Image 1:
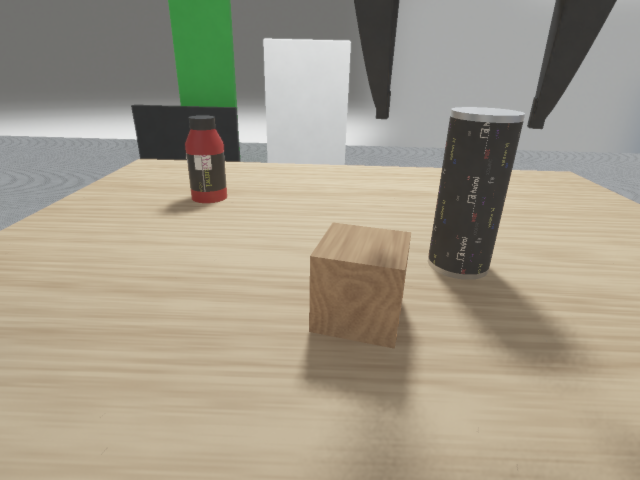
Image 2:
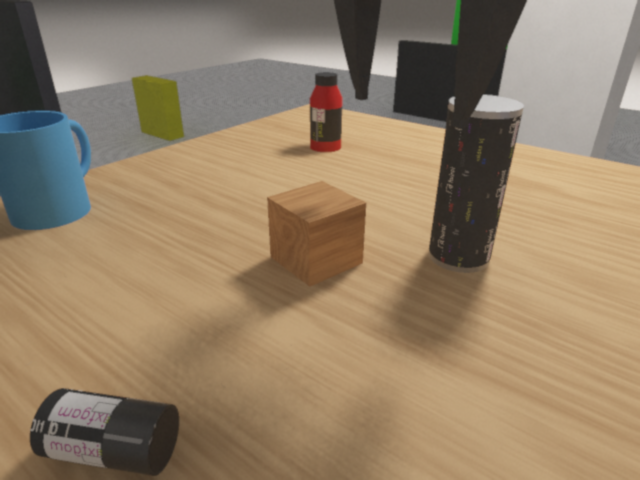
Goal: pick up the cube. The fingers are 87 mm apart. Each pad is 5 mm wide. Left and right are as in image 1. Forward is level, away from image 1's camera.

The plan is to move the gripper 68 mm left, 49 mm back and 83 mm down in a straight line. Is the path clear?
Yes
